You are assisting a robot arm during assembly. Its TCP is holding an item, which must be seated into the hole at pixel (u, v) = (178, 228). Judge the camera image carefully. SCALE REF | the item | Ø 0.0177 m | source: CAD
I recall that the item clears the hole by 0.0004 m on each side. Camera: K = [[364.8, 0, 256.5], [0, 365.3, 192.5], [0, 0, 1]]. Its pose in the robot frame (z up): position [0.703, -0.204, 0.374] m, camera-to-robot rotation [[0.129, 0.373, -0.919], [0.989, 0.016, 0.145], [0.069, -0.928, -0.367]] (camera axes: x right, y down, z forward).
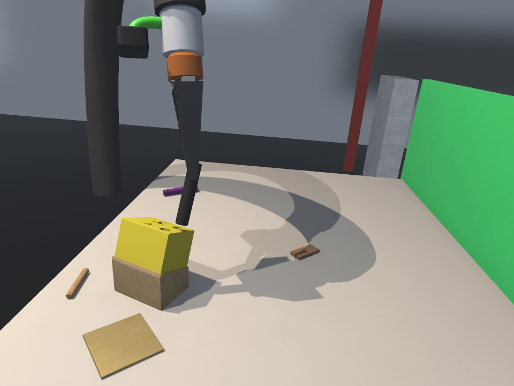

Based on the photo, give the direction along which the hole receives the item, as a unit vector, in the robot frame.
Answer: [0.28, -0.19, -0.94]

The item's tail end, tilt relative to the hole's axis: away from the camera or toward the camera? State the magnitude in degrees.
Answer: 7° toward

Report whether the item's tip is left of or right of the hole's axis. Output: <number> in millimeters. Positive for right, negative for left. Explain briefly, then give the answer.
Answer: Tip at (181, 223), hole at (178, 228)
Gap along the axis ≈ 10.3 mm
Pushed straight in, it lands at (180, 230)
Its miss has a component of 1.8 px right
Scale that way ≈ 0.73 px/mm
Offset = 1.8 / 0.73 = 2.5 mm
Answer: 2.5

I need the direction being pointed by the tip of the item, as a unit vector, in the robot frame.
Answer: [0.16, -0.21, -0.96]

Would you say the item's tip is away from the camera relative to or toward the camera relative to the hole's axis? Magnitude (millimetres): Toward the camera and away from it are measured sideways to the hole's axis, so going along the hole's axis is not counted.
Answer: Unclear from this view: somewhere between 20.0 mm toward and 9.0 mm away. I'd look again from closer, or from another side.

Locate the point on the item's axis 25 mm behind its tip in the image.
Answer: (185, 206)

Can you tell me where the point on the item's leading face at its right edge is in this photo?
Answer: (188, 224)

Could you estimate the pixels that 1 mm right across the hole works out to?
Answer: 0.7

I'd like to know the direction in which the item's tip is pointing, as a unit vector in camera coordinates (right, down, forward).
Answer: [-0.25, 0.95, 0.17]

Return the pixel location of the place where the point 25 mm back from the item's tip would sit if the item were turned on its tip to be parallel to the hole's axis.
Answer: (185, 205)
